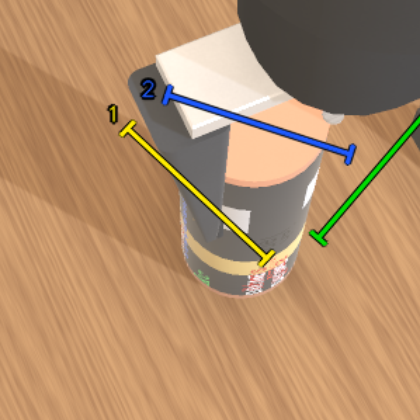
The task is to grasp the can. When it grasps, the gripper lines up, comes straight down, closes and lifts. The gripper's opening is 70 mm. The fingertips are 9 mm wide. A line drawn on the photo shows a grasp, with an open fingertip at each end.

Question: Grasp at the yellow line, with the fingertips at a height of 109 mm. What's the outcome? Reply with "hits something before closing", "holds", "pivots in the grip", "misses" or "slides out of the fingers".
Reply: slides out of the fingers
